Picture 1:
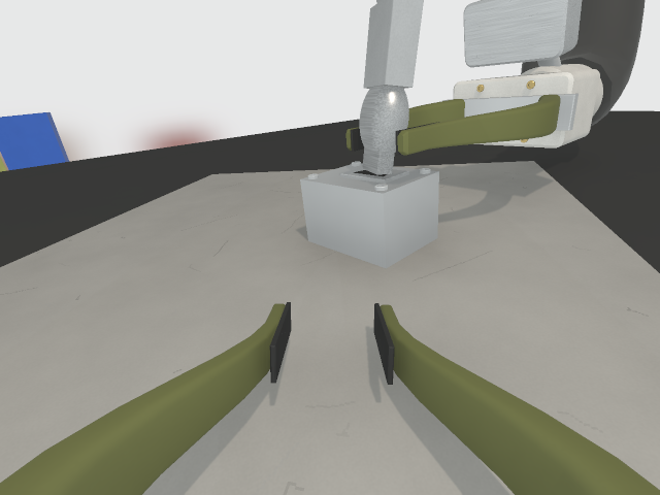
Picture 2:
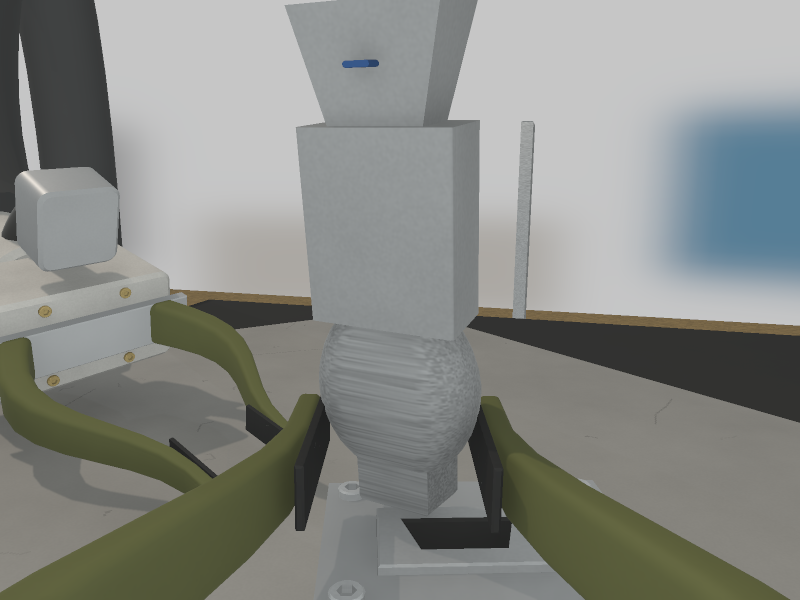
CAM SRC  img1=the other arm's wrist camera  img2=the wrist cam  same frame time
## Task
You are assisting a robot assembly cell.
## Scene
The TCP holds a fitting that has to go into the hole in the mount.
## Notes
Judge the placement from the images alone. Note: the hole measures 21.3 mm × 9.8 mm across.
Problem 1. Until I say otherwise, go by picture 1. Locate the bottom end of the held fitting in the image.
(377, 171)
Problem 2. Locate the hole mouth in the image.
(373, 172)
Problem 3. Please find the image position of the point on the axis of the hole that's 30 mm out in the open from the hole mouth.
(370, 114)
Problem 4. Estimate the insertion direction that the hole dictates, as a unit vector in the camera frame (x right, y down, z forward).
[0.10, 0.91, 0.41]
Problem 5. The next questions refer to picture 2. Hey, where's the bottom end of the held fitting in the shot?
(402, 494)
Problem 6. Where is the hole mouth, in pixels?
(460, 532)
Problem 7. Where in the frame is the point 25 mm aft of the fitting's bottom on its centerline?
(398, 386)
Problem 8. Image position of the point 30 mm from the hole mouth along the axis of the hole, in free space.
(465, 384)
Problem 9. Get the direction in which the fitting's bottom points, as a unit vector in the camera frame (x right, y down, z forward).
[0.04, 0.94, 0.34]
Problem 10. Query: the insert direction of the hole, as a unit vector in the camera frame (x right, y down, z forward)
[-0.01, 0.98, 0.18]
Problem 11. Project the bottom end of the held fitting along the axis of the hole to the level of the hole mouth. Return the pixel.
(402, 509)
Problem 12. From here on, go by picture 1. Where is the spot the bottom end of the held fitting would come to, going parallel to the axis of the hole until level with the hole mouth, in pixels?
(378, 178)
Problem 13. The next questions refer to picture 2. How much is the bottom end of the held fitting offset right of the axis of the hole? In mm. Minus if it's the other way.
-11.7
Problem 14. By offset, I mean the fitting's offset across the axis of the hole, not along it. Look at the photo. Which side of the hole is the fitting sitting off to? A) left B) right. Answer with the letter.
A
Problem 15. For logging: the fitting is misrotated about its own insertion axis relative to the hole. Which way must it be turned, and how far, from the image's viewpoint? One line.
counterclockwise 27.7 degrees
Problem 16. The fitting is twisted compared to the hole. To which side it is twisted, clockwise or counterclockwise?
Clockwise
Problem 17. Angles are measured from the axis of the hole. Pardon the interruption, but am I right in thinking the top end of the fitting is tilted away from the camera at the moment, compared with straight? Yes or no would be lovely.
No
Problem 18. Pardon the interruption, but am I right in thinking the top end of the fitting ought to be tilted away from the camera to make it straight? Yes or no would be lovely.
Yes
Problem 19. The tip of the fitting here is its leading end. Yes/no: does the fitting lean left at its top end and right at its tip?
yes
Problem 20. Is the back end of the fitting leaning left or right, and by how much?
Left, 2.1°
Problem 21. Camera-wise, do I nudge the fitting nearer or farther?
nearer
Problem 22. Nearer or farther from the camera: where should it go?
nearer
